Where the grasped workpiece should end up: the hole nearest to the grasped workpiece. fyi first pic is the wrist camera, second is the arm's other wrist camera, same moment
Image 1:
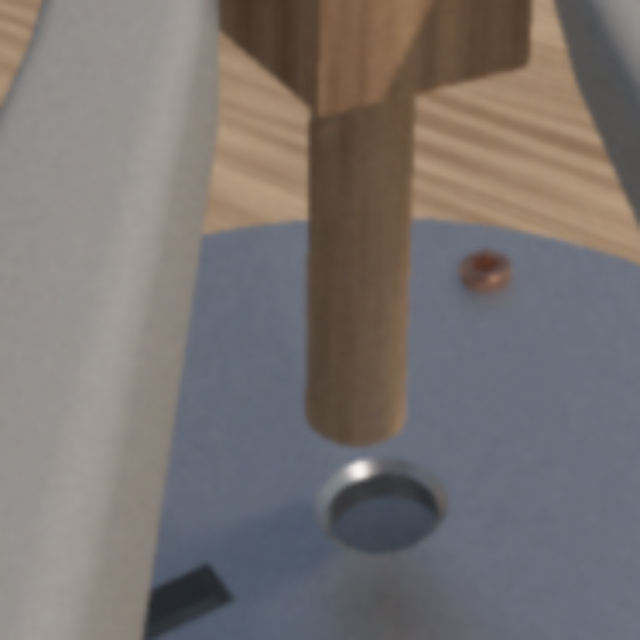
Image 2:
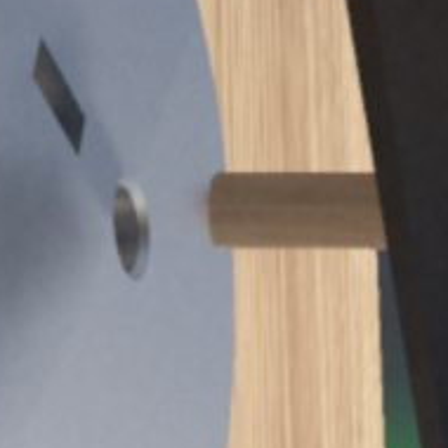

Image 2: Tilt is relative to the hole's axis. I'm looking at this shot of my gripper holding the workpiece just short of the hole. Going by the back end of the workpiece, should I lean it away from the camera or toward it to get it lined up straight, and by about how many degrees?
Toward the camera, 8°
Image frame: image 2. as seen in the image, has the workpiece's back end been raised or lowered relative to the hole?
it's been lowered.
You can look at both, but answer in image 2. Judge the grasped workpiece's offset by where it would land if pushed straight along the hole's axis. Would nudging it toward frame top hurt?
Yes
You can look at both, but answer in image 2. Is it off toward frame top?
Yes
